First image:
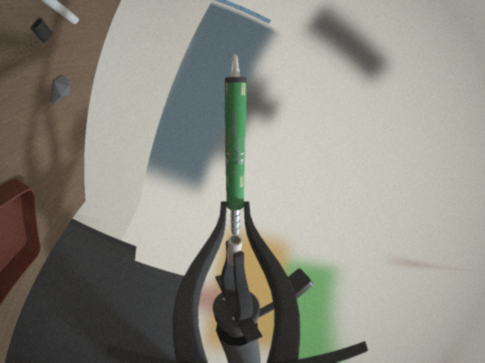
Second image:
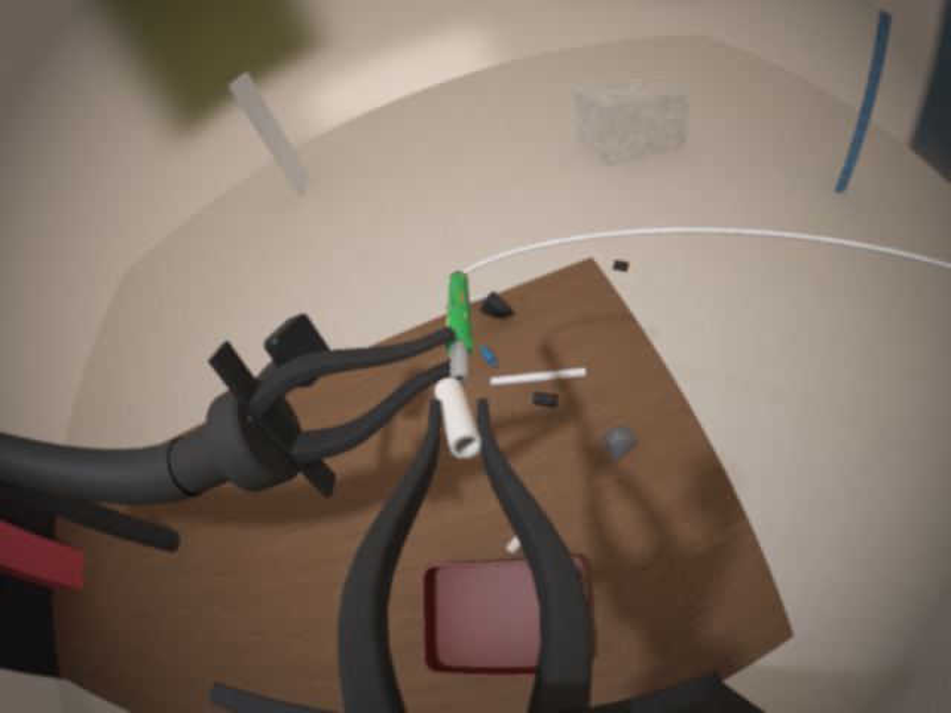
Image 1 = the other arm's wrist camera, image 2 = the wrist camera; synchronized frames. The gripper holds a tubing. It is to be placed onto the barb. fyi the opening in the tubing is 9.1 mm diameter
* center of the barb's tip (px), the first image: (235, 232)
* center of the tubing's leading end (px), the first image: (235, 239)
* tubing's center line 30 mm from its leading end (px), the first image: (233, 257)
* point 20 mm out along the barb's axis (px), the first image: (235, 248)
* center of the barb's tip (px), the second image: (459, 380)
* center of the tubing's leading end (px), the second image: (448, 389)
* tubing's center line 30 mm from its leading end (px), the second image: (463, 434)
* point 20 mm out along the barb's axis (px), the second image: (460, 408)
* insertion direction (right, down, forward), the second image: [-0.04, -0.53, 0.85]
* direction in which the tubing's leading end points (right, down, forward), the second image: [-0.24, -0.51, 0.83]
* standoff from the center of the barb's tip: 3.9 mm
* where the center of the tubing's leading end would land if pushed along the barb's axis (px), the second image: (448, 384)
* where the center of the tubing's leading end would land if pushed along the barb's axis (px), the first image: (235, 236)

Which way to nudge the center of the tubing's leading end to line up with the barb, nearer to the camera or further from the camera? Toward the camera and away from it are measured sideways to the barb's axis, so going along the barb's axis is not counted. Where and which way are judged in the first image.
further

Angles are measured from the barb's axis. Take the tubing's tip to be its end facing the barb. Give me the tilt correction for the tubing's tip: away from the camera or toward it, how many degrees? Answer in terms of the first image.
Away from the camera, 11°

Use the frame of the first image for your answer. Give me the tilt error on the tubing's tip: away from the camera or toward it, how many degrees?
Toward the camera, 11°

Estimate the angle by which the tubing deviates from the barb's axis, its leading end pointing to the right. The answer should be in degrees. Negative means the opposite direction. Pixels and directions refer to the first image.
+4

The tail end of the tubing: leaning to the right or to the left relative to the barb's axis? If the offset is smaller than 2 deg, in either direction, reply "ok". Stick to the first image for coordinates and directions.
left
